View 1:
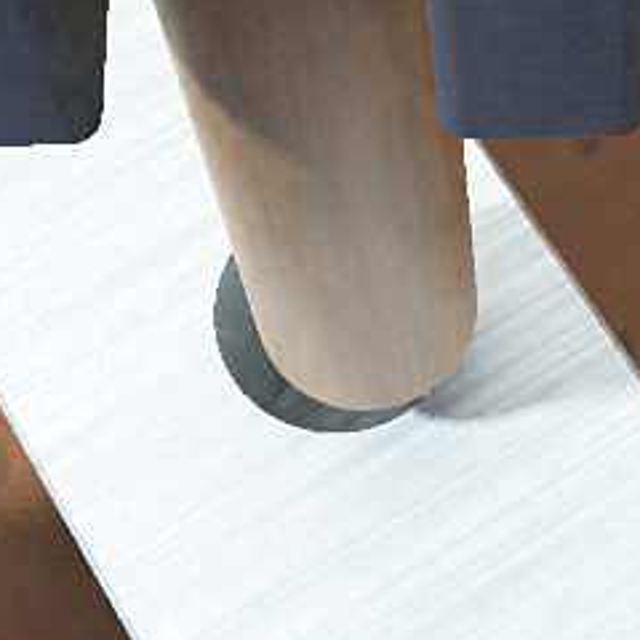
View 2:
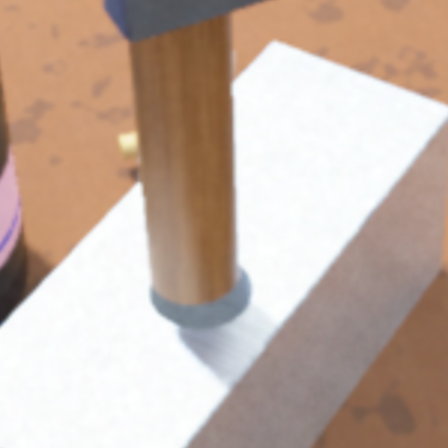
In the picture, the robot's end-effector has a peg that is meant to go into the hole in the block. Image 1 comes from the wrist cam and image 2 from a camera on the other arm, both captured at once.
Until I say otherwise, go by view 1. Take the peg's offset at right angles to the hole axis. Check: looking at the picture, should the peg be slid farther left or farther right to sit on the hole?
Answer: Farther left
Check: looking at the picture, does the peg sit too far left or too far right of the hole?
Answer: Too far right
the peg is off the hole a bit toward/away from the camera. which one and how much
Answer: toward, 2.6 mm
